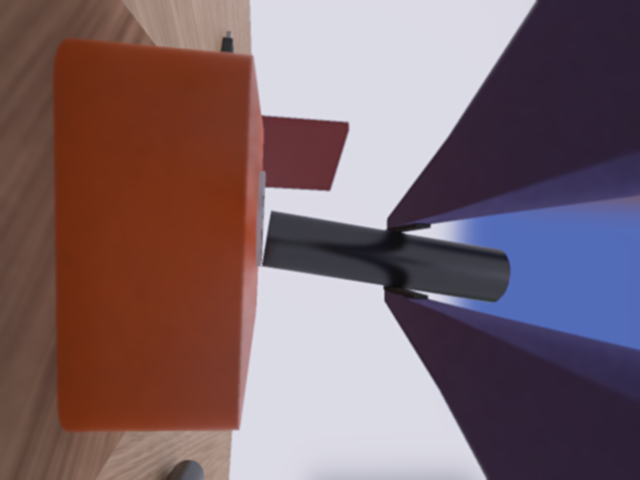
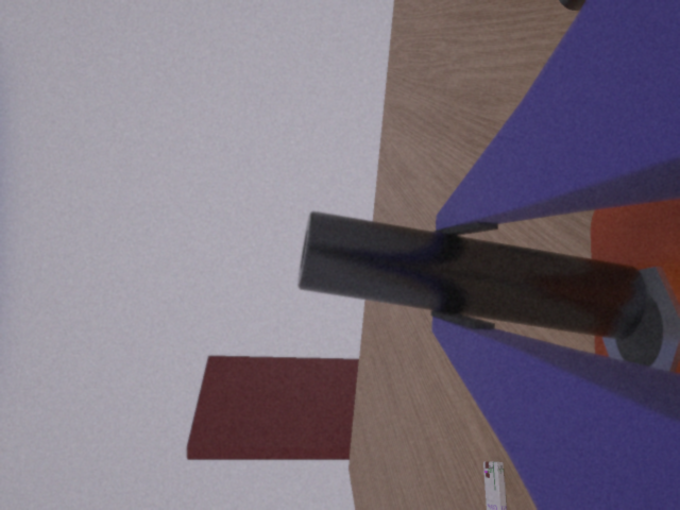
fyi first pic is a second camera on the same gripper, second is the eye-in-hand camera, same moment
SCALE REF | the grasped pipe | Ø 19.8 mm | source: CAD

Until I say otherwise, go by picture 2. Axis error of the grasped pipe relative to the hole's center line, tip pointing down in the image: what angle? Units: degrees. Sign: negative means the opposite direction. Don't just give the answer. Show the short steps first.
Tip at (622,302)
50 mm back along its center line: (439,272)
If it were straight, that would be at (437,295)
The difference has a component of 23.6 px up in the image
At about 3.94 px/mm, that's 23.6 / 3.94 = 6.0 mm
Its tail end leans asin(6.0 / 50) = 7° that way, so its tip points down in the image
Answer: 7
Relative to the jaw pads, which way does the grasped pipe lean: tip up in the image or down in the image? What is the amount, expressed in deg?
Down, 7°
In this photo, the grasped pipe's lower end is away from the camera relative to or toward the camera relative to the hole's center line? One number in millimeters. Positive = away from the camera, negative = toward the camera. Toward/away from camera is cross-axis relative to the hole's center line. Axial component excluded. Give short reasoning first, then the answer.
Picture 2: tip at (622,302), hole at (637,329)
Picture 1: tip at (266,238), hole at (263,218)
Let g be the gap along the axis, d the offset away from picture 2's camera, and s the offset downward in picture 2
s ≈ -6.8 mm
In picture 2 it looks 3.3 mm out along the axis: 0.84 g + 0.55 d + 0.01 s = 3.3
In picture 1 it looks 1.4 mm out along the axis: 1.0 g + 0.02 d = 1.4
Solving: g = 1.3 mm, d = 4.1 mm
Answer: 4.1
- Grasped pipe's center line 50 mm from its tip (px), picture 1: (405,261)
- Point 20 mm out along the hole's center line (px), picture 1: (322,221)
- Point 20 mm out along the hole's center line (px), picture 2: (562,327)
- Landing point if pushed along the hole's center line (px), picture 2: (626,302)
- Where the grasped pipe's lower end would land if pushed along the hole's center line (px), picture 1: (262,238)
